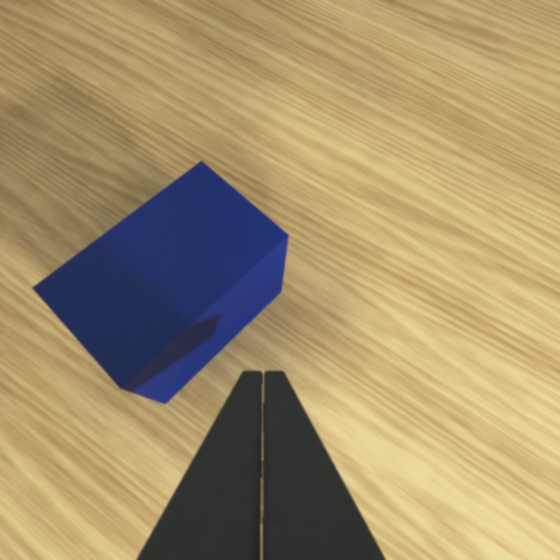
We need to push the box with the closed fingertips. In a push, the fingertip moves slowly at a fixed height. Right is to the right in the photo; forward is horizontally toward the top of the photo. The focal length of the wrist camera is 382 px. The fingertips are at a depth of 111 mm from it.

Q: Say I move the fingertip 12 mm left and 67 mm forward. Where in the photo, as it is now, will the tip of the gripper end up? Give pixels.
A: [232, 192]

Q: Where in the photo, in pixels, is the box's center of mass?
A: [182, 290]

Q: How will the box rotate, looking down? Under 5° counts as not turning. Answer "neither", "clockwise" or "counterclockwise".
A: counterclockwise
